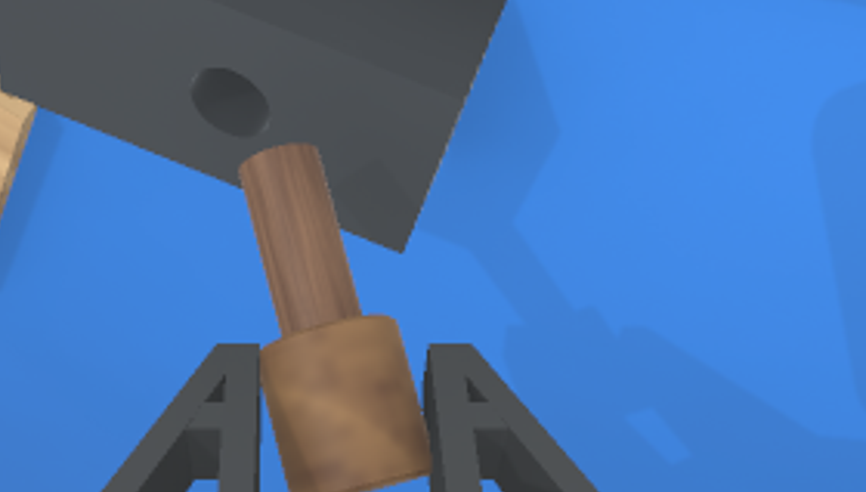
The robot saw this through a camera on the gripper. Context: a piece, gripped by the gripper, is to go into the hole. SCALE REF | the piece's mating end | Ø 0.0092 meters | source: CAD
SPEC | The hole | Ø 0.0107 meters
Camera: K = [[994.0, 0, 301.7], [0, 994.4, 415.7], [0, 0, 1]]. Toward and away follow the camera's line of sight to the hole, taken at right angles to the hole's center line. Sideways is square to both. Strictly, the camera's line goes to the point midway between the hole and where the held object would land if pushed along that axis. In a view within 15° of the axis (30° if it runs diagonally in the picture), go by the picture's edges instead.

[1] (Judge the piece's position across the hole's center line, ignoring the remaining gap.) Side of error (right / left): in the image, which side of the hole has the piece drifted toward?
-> Right

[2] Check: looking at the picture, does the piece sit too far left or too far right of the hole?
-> Too far right

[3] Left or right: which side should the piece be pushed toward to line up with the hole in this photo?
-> left

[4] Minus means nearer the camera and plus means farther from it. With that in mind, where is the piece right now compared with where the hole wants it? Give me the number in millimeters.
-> -9 mm

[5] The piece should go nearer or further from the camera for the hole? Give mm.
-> Further, 9 mm.

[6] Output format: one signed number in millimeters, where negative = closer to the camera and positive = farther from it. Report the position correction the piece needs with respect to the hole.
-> 9

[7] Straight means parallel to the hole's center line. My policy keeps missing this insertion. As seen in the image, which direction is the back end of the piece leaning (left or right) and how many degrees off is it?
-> Right, 41 degrees

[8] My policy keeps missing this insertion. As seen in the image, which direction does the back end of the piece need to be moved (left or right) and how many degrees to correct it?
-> Left, 41 degrees

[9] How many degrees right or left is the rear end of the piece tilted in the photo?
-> 41° right.

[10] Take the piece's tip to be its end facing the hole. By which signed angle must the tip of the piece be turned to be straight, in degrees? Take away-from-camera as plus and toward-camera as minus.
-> +10°
